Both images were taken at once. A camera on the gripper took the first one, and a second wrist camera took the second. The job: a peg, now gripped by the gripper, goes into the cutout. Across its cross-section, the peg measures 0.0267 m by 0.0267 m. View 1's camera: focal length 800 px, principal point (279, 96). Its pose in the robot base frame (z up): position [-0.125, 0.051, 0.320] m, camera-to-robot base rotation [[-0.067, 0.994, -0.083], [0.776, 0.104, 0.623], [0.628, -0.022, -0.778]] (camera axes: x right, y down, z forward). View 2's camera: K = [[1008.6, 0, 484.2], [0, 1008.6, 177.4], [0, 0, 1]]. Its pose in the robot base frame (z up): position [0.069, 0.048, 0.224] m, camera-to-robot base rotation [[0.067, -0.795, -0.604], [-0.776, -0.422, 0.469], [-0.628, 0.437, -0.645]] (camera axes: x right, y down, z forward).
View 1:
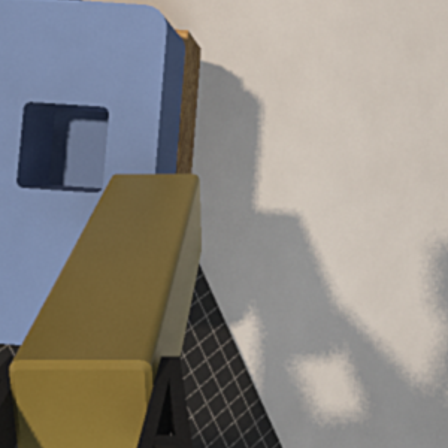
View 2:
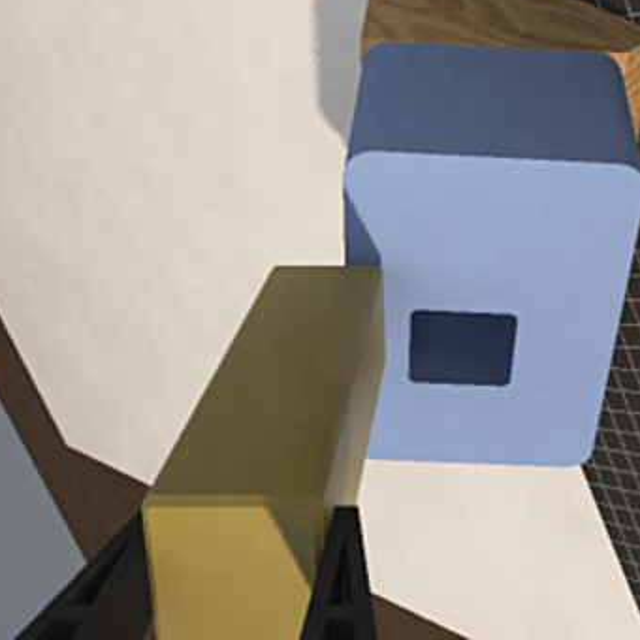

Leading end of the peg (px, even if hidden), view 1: (157, 213)
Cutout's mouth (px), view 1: (62, 147)
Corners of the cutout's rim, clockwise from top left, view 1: (23, 101), (109, 107), (102, 193), (15, 187)
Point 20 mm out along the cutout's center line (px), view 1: (44, 145)
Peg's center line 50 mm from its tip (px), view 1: (127, 298)
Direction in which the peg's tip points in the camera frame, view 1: [0.00, -0.28, 0.96]
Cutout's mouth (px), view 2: (461, 349)
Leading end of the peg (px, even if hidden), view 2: (329, 315)
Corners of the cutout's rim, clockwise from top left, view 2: (409, 309), (518, 314), (509, 386), (407, 382)
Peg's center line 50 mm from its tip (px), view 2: (291, 421)
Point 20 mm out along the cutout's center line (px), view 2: (460, 410)
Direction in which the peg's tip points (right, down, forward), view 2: [0.00, -0.28, 0.96]
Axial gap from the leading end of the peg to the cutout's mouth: 8 mm
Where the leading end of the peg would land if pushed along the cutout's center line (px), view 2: (333, 292)
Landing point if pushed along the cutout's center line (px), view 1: (161, 211)
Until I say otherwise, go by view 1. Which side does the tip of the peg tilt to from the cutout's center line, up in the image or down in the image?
Up
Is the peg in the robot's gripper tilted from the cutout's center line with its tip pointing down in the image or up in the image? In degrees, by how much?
Up, 21°
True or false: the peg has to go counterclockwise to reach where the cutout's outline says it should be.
False.
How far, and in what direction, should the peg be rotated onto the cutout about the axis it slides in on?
4 degrees clockwise
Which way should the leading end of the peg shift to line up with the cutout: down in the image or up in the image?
Up
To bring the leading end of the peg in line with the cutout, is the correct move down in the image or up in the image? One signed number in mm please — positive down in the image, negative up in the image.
-20
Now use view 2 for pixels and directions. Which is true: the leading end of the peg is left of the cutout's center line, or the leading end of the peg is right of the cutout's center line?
Left
